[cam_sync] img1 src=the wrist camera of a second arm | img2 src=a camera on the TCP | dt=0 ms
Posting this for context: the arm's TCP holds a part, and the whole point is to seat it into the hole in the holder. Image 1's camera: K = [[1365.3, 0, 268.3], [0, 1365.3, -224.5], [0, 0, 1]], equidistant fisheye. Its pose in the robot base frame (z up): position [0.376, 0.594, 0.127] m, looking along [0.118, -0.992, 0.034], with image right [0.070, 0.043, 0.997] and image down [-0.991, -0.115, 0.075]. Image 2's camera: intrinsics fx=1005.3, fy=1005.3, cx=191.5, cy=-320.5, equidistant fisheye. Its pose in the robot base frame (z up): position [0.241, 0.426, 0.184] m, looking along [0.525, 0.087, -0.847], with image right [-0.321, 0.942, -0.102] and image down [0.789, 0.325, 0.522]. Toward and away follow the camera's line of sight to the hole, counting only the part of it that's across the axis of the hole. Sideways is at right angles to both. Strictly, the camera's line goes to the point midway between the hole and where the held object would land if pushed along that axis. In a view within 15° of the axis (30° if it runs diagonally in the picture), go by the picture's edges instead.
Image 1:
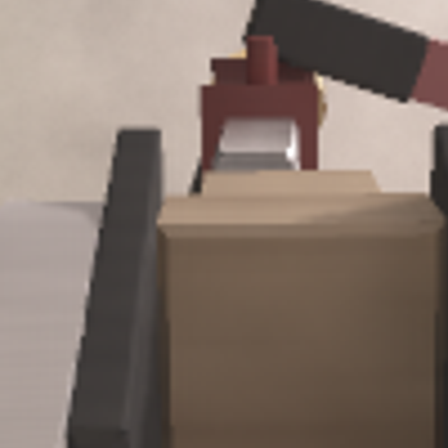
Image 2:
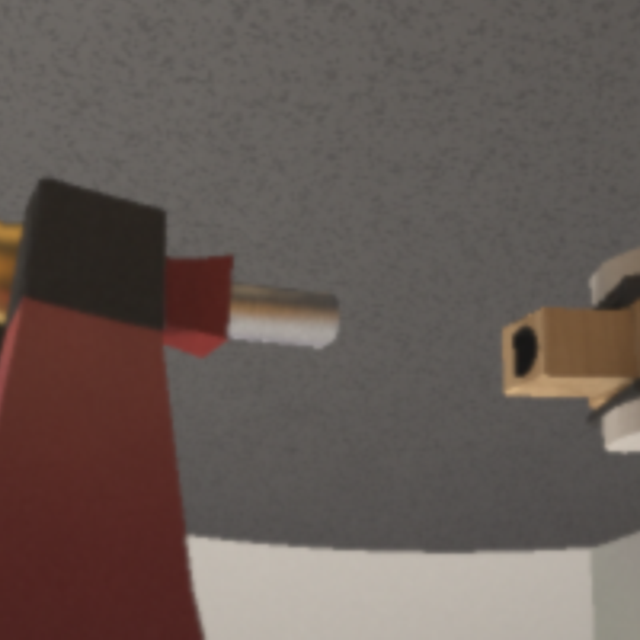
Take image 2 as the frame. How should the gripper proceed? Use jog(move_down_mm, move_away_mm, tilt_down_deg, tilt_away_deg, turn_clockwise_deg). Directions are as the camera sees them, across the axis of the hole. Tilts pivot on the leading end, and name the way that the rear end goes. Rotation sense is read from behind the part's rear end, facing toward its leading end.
jog(1.9, -0.5, -3, -2, 0)
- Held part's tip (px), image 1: (255, 173)
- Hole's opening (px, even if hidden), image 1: (288, 249)
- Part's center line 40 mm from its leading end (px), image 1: (265, 97)
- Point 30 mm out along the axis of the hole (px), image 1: (278, 170)
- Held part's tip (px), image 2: (330, 319)
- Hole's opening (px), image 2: (522, 351)
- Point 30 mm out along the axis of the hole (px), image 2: (322, 333)
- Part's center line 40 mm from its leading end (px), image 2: (14, 273)
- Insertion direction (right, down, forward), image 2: [0.94, 0.31, 0.11]
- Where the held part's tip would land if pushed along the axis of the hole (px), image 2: (522, 338)
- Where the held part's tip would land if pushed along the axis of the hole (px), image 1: (257, 251)
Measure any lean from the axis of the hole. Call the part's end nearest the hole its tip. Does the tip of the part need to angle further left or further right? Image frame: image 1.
Further right
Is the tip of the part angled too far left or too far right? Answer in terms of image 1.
Too far left
